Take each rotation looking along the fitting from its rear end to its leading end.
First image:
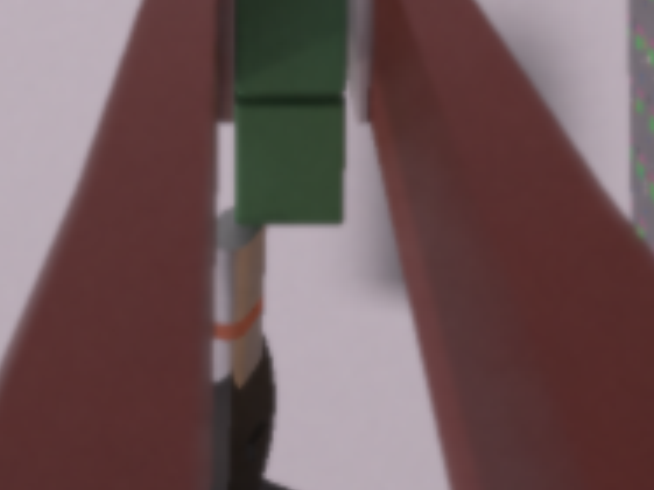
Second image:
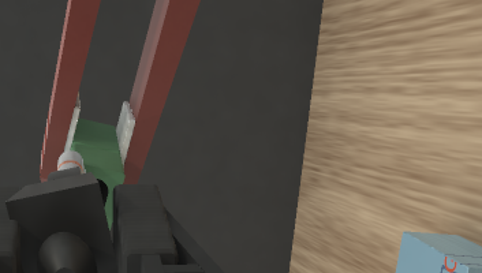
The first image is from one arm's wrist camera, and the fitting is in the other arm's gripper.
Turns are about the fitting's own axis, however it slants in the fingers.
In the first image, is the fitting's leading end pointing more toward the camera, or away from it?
Toward

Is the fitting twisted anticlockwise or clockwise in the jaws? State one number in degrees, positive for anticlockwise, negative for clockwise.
12
